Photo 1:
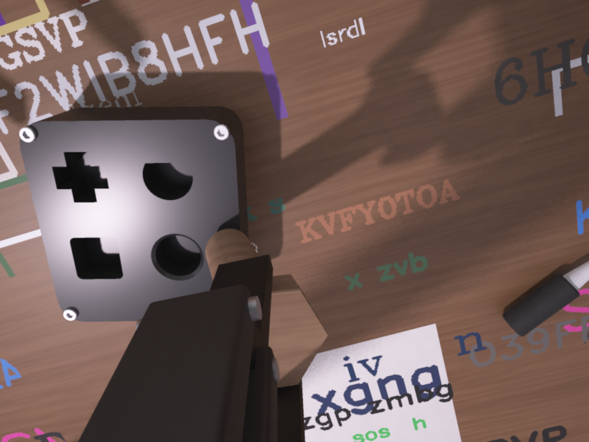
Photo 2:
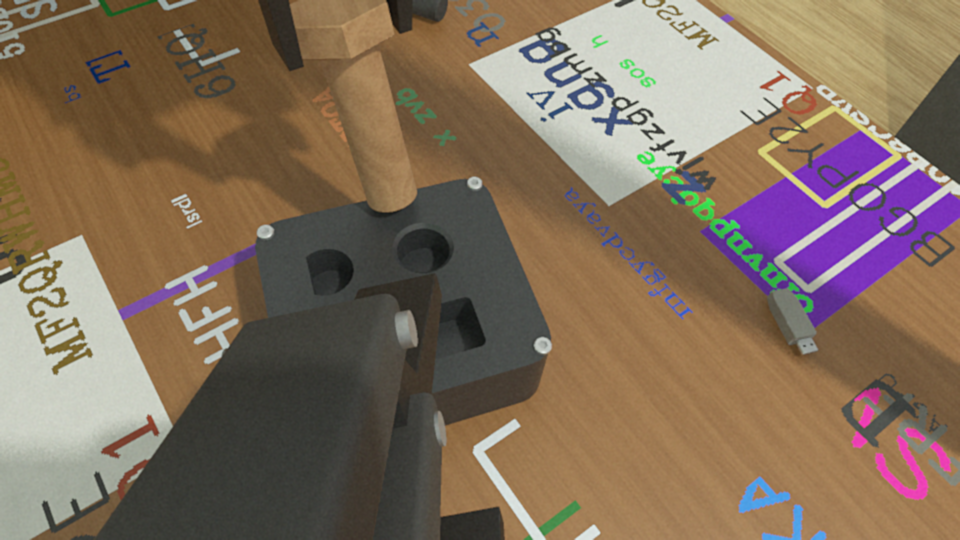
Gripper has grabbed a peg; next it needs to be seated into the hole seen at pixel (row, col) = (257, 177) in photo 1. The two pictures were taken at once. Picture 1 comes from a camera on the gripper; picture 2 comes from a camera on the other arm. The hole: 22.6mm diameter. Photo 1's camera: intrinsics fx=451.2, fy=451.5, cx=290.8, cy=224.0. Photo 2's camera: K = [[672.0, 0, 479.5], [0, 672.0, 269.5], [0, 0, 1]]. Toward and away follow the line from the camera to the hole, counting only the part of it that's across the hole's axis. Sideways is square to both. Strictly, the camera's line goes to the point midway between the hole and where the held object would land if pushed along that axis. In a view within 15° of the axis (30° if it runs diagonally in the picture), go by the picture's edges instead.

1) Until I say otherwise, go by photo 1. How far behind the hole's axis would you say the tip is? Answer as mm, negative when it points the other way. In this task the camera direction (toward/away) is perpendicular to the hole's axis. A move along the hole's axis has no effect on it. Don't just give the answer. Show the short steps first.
Photo 1: tip at (228, 250), hole at (177, 257)
Photo 2: tip at (392, 195), hole at (423, 247)
Let g be the gap along the axis, d the offset away from photo 1's camera, and s the offset to the right in photo 1
s ≈ 21.7 mm
In photo 1 it looks -12.8 mm out along the axis: 0.5 g + 0.86 d - 0.08 s = -12.8
In photo 2 it looks 23.3 mm out along the axis: 0.57 g - 0.14 d + 0.81 s = 23.3
Solving: g = 6.0 mm, d = -16.4 mm
Final answer: -16.4

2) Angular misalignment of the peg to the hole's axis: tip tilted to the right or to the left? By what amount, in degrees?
12° left

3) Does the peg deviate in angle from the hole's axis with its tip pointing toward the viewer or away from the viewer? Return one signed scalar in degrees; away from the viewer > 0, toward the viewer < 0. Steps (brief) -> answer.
Tip at (228, 250)
50 mm back along its center line: (247, 294)
If it were straight, that would be at (212, 309)
The difference has a component of 22.7 px toward the viewer
At about 2.28 px/mm, that's 22.7 / 2.28 = 10.0 mm
Its rear end leans asin(10.0 / 50) = 12° that way, so its tip points away from the viewer
Final answer: 12
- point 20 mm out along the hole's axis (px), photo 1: (167, 277)
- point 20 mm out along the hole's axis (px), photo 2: (421, 219)
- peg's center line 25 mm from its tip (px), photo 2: (377, 147)
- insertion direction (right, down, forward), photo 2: [-0.04, 0.54, 0.84]
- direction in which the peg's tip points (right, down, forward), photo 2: [0.14, 0.71, 0.69]
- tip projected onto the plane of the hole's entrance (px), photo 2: (393, 203)
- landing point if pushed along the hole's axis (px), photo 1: (230, 245)

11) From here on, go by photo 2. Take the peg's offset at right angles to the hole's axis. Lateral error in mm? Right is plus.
-11.3 mm
